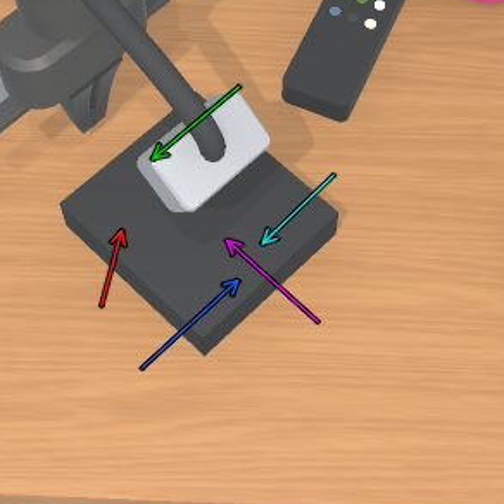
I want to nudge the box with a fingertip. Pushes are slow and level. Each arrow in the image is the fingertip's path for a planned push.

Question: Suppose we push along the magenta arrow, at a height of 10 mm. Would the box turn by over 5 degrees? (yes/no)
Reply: no
